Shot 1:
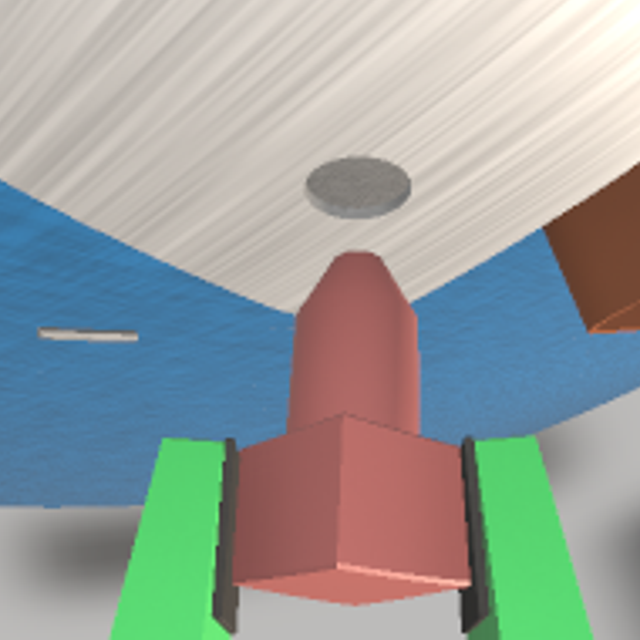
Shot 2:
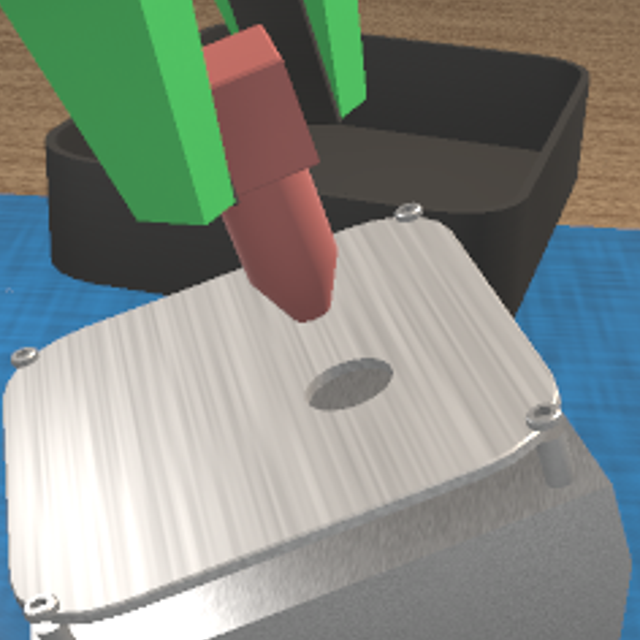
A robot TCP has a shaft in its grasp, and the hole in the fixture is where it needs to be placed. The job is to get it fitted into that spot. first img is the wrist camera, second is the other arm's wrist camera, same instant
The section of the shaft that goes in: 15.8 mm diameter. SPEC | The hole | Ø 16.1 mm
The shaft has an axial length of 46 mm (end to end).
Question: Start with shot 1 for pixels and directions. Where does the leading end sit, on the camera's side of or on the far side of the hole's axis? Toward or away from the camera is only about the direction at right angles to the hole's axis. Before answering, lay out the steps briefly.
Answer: Shot 1: leading end at [358, 263], hole at [358, 189]
Shot 2: leading end at [311, 310], hole at [348, 383]
Let g be the gap along the axis, d the offset away from shot 1's camera, and s the offset to the right in shot 1
s ≈ -0.2 mm
In shot 1 it looks 10.5 mm out along the axis: 0.8 g + 0.6 d = 10.5
In shot 2 it looks 13.8 mm out along the axis: 0.87 g - 0.35 d + 0.34 s = 13.8
Solving: g = 15.0 mm, d = -2.4 mm
So: Camera's side
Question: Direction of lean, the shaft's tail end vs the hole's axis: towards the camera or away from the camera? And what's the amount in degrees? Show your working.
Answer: If it were straight, the shaft would be seen about 58° from end-on
It's seen about 58° from end-on
Its tail end leans 58 - 58 = 0°
So: 0°
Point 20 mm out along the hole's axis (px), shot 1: [360, 302]
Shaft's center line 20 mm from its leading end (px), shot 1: [354, 393]
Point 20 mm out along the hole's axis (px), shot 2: [313, 285]
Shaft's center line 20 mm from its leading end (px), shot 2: [271, 208]
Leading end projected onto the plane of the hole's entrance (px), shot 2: [337, 383]
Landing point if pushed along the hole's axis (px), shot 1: [356, 180]
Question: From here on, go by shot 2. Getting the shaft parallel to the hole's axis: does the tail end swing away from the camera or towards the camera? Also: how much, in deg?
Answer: 1° away
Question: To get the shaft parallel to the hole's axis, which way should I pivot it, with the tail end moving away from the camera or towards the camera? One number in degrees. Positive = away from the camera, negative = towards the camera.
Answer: 1
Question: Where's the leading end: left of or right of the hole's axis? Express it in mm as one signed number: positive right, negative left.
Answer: -1.7
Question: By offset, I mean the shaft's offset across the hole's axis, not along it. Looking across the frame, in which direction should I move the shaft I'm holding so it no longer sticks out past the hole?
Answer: To the right.
